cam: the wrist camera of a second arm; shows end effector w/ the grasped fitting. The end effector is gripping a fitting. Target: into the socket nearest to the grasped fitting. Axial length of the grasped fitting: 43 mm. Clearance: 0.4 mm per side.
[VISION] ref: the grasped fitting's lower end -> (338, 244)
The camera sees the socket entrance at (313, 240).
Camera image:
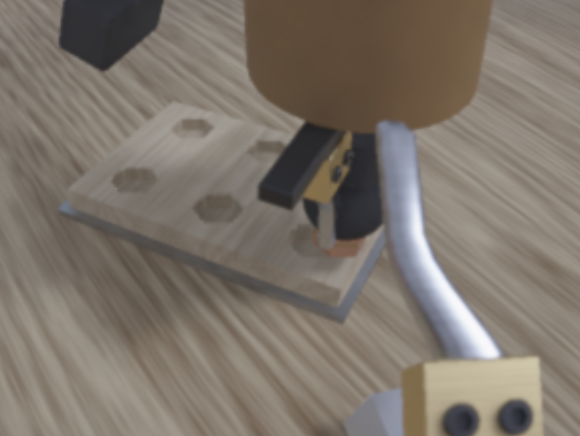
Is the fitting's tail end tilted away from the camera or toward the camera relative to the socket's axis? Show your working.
Tip at (338, 244)
30 mm back along its center line: (352, 171)
If it were straight, that would be at (347, 178)
The difference has a component of 8.9 px away from the camera
At about 1.67 px/mm, that's 8.9 / 1.67 = 5.3 mm
Its tail end leans asin(5.3 / 30) = 10° that way, so its tip points toward the camera
=> Away
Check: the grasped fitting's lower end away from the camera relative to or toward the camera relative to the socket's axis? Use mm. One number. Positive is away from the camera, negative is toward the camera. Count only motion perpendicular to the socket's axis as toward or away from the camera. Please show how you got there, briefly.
Tip at (338, 244), socket at (313, 240)
Gap along the axis ≈ 8.5 mm
Pushed straight in, it lands at (335, 261)
Its miss has a component of 18.5 px toward the camera
Scale that way ≈ 1.74 px/mm
Offset = 18.5 / 1.74 = 10.6 mm
=> -10.6
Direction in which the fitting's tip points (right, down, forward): [-0.08, 0.87, 0.48]
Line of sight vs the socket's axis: 49 degrees
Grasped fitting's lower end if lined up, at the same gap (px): (315, 223)
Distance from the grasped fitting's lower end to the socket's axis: 14.3 mm
